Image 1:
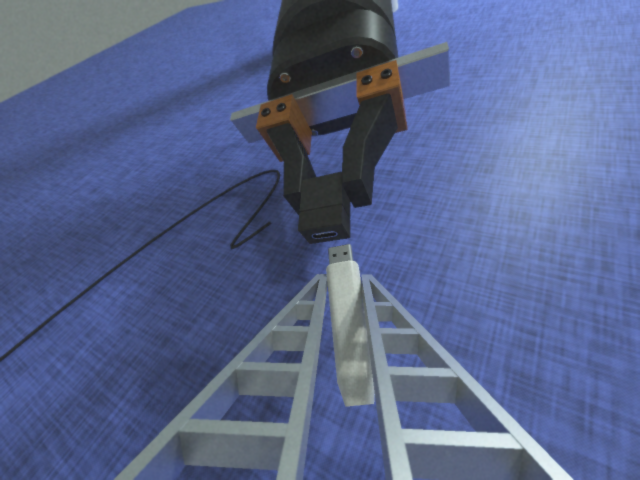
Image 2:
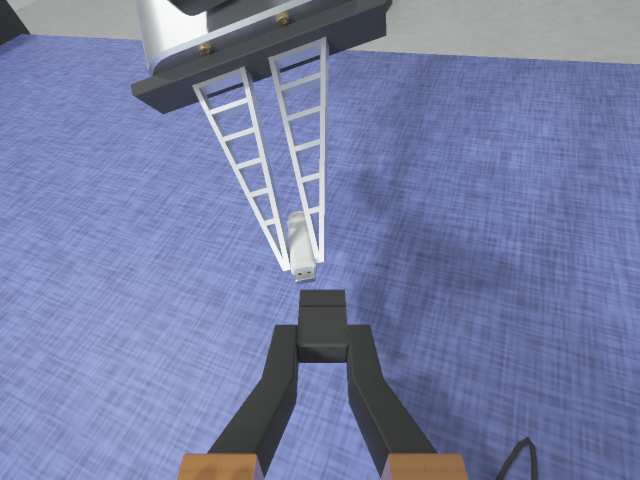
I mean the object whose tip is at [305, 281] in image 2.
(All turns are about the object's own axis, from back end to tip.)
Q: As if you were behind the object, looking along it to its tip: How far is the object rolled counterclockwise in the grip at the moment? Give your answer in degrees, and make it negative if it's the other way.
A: 10.7

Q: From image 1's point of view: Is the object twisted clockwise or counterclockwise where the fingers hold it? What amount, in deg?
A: 10.7 degrees counterclockwise

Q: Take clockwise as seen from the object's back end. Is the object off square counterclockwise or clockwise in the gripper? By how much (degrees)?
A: 10.7 degrees counterclockwise
